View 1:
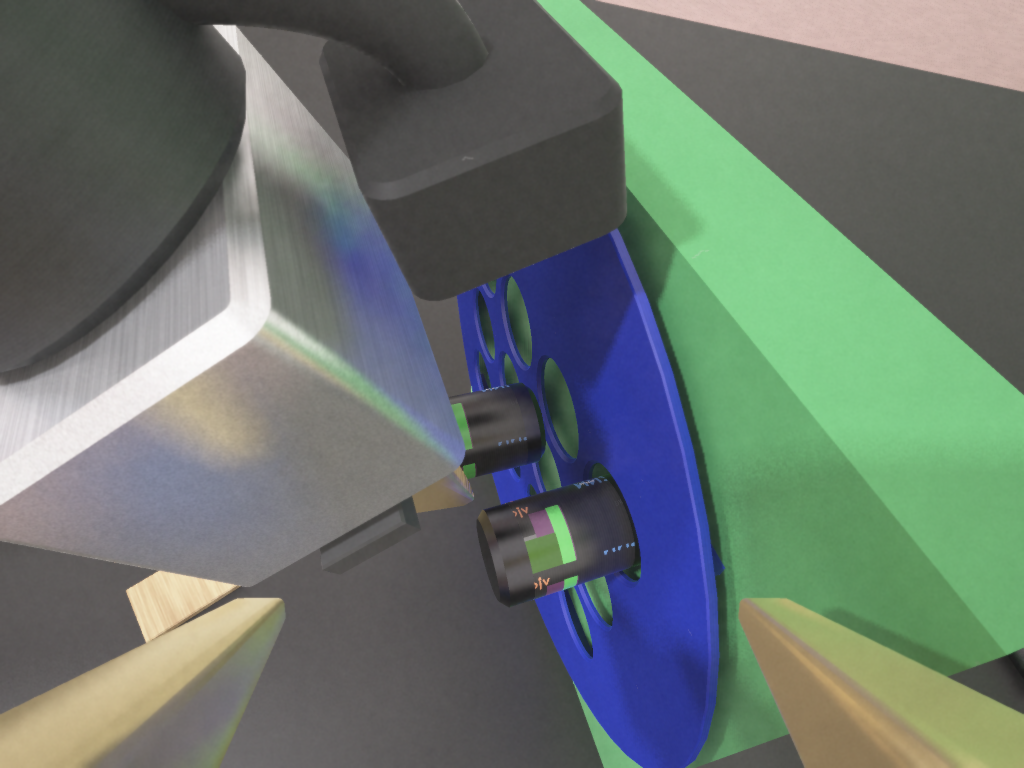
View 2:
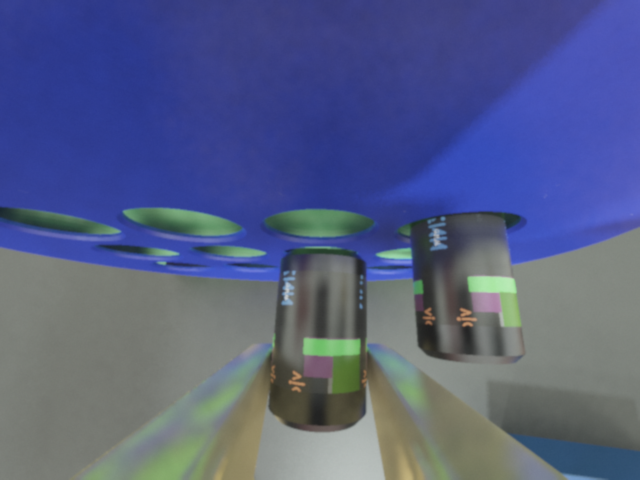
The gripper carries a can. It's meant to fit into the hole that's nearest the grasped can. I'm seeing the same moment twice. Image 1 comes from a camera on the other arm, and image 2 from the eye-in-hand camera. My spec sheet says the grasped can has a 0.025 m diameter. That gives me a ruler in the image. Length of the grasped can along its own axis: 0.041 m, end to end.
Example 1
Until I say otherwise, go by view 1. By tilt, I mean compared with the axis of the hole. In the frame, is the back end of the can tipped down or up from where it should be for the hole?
up
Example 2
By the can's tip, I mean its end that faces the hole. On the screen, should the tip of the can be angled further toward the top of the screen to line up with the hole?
Yes
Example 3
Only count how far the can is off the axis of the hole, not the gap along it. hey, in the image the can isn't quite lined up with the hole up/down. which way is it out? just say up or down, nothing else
down
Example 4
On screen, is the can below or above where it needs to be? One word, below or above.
below
